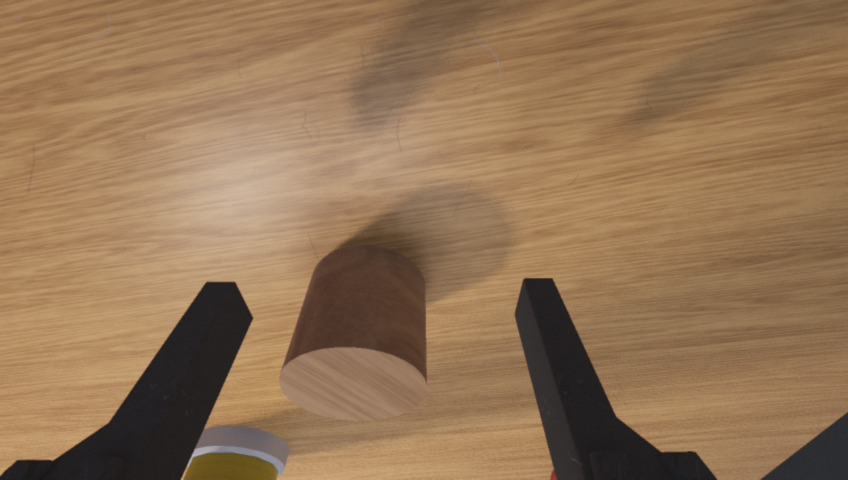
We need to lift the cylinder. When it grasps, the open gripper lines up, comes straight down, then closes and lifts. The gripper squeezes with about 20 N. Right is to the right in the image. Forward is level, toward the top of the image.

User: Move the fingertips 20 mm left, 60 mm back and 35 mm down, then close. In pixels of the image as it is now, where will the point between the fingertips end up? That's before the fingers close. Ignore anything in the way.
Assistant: (357, 324)

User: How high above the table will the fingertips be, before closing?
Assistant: 28 mm

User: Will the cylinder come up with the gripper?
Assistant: Yes.

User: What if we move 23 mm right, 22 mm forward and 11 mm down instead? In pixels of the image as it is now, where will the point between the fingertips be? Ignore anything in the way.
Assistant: (451, 224)

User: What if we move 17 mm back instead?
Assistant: (385, 330)

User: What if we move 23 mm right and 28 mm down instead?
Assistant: (446, 243)
